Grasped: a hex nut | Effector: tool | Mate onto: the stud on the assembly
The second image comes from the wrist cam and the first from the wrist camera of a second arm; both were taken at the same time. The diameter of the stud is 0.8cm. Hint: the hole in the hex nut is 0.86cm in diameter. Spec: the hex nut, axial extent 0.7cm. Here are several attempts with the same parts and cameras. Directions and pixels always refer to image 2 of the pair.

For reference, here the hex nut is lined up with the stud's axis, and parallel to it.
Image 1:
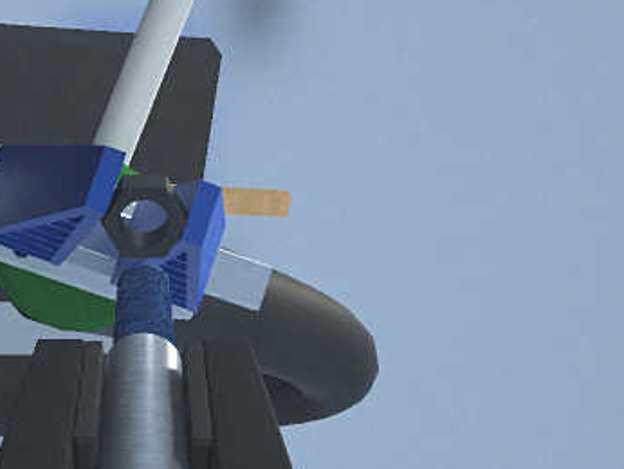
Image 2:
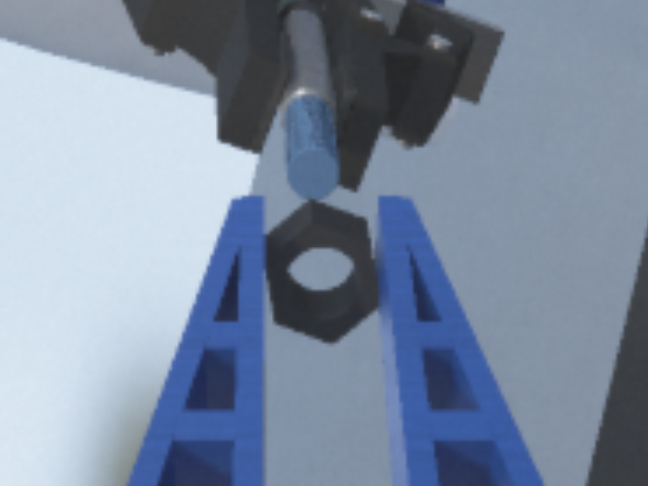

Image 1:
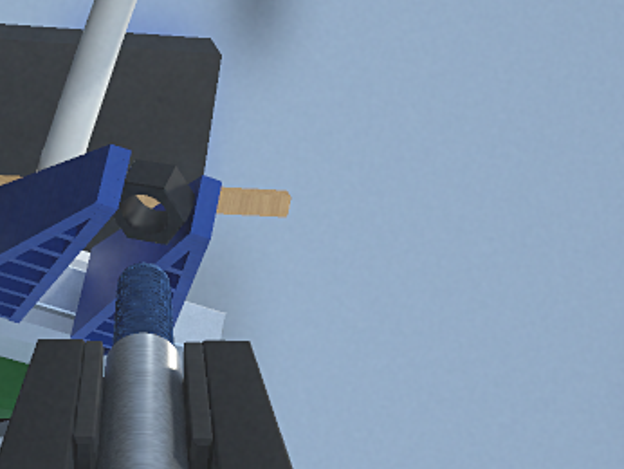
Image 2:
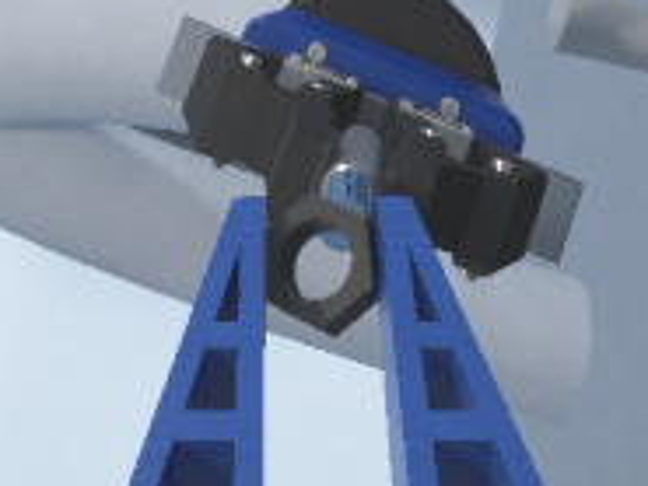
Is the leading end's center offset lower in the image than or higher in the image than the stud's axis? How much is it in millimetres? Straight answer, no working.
0 mm

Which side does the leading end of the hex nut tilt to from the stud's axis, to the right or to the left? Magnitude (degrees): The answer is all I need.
10.6° right

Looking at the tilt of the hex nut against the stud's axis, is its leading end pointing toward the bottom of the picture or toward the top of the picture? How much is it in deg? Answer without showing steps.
23.4° down

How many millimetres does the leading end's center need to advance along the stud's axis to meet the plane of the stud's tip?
28 mm

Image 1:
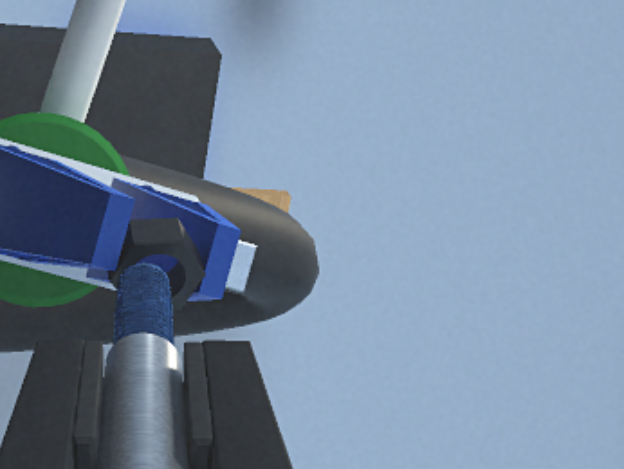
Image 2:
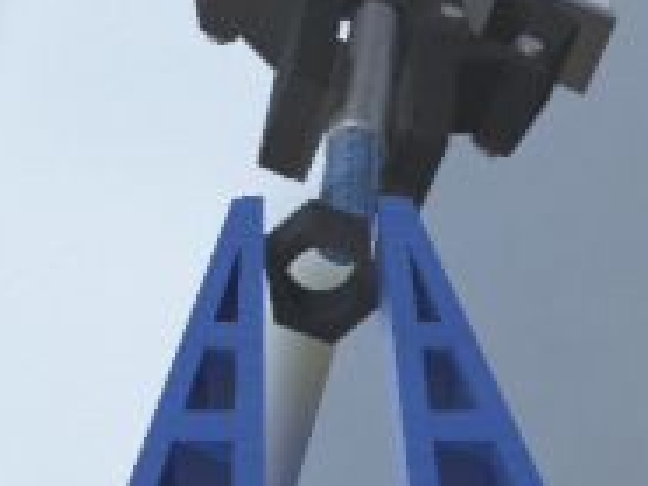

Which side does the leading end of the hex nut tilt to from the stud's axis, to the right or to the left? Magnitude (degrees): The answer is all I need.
7.5° left

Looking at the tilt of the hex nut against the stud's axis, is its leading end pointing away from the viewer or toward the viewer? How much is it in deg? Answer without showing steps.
7.3° away

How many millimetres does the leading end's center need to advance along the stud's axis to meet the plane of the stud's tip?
4 mm

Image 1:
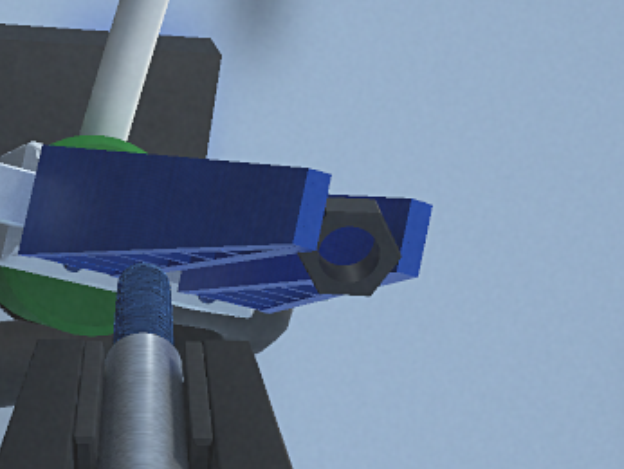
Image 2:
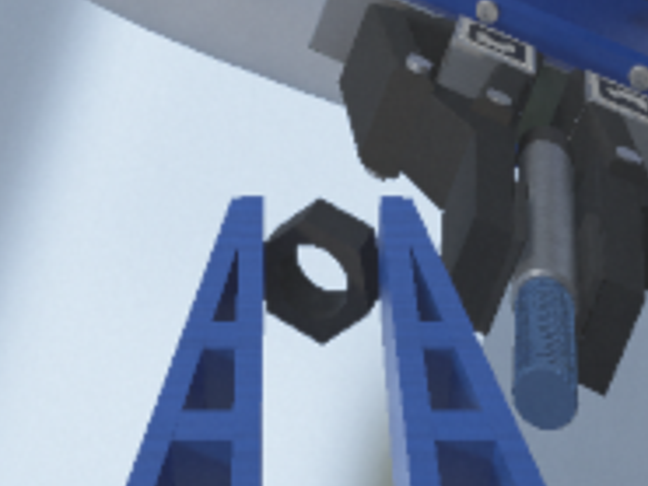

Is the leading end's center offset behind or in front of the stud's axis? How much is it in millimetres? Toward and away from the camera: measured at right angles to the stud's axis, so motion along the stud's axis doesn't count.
10 mm in front

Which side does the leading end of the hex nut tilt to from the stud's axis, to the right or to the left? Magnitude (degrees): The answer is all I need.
7.1° right

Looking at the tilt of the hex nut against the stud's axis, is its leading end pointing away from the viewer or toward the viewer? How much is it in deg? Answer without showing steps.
1.8° toward

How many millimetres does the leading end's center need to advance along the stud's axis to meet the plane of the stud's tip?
1 mm
